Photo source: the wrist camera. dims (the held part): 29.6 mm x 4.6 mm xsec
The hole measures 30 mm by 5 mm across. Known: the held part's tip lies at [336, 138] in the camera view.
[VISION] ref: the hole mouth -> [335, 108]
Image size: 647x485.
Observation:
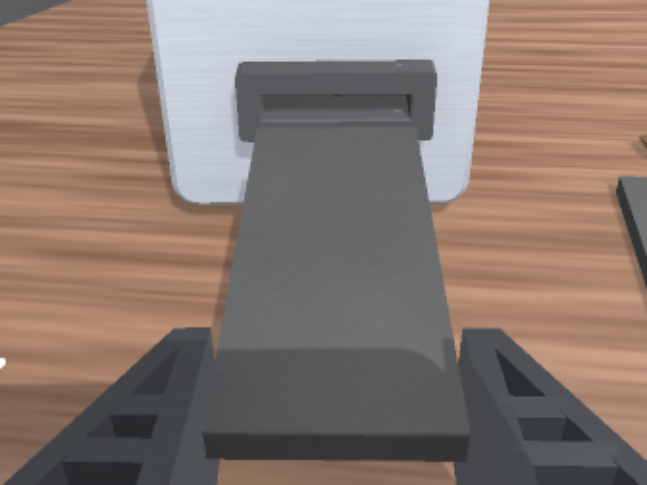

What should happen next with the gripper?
It's lined up and straight, so push it straight in.
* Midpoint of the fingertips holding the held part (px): [335, 382]
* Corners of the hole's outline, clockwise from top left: [260, 97], [411, 95], [409, 119], [261, 120]
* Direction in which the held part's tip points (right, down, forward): [0.03, -0.60, 0.80]
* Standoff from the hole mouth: 13 mm
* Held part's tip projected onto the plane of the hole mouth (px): [336, 108]
